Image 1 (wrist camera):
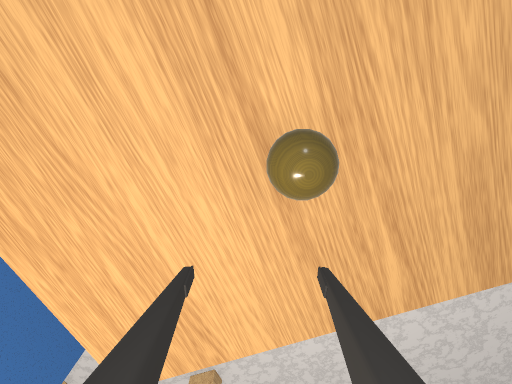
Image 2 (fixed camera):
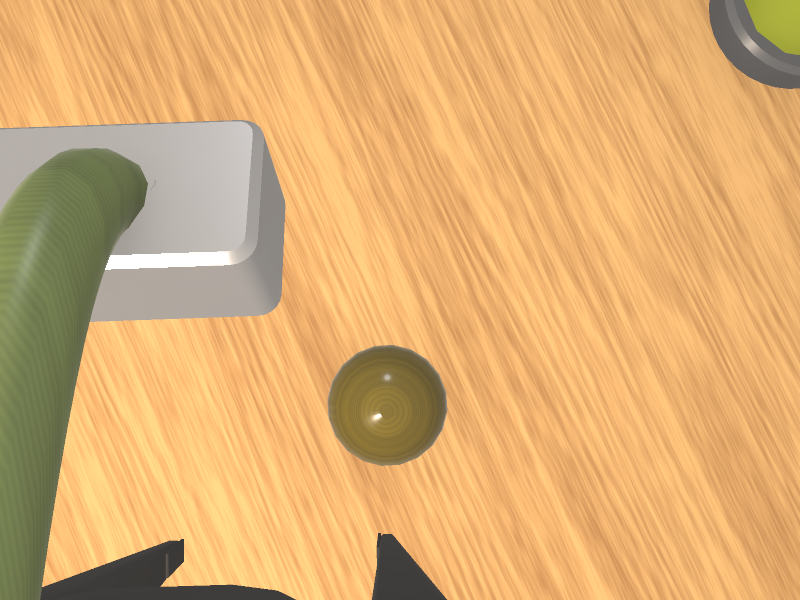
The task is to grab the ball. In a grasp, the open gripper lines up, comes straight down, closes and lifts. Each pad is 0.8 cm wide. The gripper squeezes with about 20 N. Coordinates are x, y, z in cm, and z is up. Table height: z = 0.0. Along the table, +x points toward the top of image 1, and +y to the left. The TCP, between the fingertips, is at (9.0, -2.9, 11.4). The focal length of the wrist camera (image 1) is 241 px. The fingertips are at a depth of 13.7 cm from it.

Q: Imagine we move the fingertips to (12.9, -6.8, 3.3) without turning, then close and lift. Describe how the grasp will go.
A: It's held firmly, and lifts cleanly.

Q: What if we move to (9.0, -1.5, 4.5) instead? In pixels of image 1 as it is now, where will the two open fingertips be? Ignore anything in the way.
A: (197, 216) and (281, 217)

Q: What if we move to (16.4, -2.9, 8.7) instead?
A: (194, 132) and (317, 133)

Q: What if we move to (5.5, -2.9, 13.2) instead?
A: (191, 345) and (319, 346)
